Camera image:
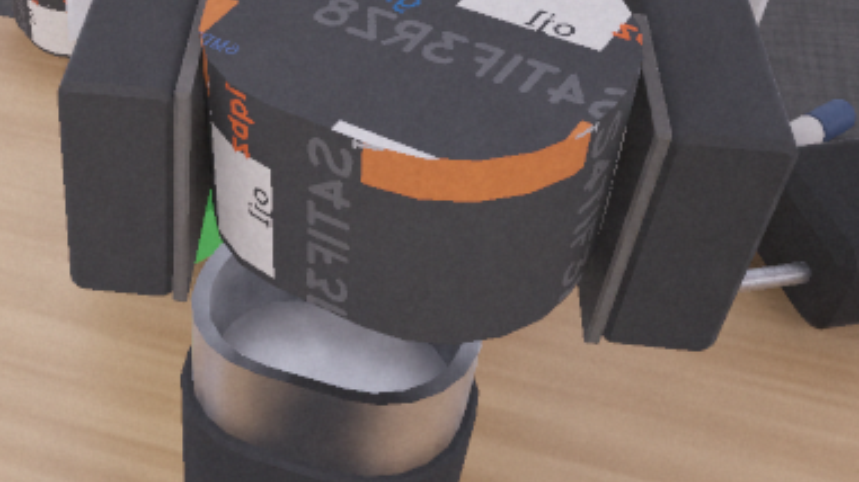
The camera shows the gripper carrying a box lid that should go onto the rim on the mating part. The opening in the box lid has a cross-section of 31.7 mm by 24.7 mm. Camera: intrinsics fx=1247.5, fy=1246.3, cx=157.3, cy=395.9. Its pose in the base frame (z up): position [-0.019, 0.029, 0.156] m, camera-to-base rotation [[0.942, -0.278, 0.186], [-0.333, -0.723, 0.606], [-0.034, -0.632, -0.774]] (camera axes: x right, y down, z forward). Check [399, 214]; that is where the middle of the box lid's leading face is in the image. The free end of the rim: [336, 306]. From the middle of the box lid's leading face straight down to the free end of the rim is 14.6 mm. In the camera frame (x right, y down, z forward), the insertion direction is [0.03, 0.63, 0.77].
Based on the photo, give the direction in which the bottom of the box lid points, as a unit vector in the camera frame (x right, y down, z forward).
[0.09, 0.63, 0.77]
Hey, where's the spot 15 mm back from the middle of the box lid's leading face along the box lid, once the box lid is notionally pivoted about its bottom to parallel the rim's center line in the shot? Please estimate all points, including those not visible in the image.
[419, 84]
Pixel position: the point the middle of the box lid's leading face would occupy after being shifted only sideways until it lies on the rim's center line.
[348, 202]
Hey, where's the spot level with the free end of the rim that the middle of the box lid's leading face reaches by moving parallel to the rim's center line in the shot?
[383, 318]
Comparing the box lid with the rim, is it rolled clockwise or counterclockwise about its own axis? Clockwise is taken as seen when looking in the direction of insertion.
clockwise
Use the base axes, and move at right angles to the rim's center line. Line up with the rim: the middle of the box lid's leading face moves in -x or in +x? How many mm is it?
3.8 mm -x
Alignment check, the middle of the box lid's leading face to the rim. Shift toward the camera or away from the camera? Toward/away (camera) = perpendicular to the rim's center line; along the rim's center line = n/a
away
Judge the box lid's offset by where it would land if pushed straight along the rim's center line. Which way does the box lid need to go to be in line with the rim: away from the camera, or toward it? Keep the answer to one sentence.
It needs to go away from the camera.
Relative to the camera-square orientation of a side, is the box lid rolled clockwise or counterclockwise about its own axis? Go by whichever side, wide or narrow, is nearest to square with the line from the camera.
clockwise
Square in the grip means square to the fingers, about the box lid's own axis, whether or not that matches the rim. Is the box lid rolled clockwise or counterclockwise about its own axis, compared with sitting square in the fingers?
clockwise
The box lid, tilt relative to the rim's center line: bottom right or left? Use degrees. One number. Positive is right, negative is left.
3
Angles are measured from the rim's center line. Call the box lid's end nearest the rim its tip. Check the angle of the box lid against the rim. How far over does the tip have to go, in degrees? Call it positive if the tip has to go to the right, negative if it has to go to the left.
-3°
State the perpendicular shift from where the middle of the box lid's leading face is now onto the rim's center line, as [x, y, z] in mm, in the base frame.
[-3.8, 3.4, 0.0]
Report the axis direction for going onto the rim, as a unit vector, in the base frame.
[0.00, 0.00, -1.00]
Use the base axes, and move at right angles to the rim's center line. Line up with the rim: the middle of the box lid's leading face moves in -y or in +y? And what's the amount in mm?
3.4 mm +y
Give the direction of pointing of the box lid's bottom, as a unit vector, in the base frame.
[0.05, -0.02, -1.00]
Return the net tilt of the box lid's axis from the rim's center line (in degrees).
3
